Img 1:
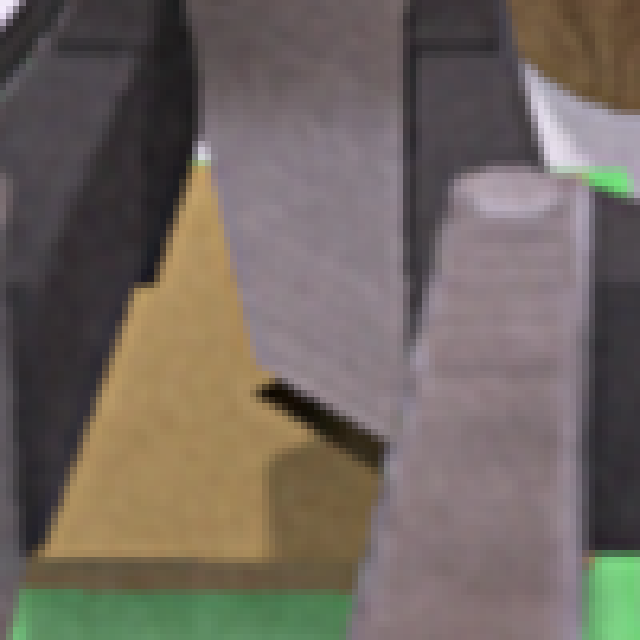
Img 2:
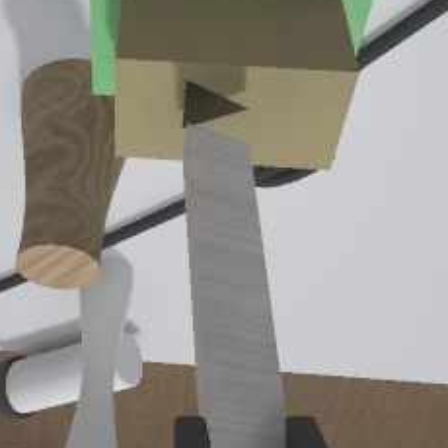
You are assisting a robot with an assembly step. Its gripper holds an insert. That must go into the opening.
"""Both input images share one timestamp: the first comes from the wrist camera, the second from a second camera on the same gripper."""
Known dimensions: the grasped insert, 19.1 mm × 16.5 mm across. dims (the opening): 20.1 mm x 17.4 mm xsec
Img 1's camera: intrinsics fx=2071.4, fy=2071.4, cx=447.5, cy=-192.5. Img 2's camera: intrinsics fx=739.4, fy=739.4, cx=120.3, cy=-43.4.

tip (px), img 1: [365, 363]
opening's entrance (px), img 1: [360, 395]
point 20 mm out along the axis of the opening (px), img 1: [368, 355]
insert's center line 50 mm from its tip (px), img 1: [344, 157]
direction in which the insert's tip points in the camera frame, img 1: [0.00, 0.55, 0.83]
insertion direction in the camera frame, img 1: [-0.07, 0.45, 0.89]
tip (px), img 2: [206, 143]
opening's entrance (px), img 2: [205, 106]
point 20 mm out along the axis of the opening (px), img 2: [207, 169]
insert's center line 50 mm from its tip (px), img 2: [225, 356]
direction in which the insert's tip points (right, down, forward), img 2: [0.00, -0.72, 0.70]
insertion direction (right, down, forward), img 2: [0.07, -0.62, 0.78]
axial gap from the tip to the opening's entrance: 11.3 mm
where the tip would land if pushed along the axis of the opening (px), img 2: [205, 108]
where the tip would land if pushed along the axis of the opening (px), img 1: [361, 385]
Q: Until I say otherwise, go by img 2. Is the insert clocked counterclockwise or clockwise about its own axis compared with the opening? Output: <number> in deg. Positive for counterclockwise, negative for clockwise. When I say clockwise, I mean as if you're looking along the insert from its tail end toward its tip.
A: 0
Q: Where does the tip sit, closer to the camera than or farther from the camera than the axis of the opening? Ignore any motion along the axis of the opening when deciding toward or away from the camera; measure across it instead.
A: farther
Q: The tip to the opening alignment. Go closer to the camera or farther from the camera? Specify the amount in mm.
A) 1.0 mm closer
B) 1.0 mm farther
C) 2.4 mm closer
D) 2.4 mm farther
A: A
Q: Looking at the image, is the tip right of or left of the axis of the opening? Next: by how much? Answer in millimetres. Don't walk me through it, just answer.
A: left, 0.1 mm
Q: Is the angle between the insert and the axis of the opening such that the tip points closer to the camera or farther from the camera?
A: closer
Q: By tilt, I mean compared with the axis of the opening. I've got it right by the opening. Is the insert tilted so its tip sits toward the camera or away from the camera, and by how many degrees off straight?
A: Tip toward the camera, 7°
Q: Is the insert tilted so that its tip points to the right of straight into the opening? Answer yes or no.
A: no
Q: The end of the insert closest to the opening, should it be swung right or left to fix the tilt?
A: It should be swung right.
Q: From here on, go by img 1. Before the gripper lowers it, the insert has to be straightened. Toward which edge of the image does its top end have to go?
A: Right
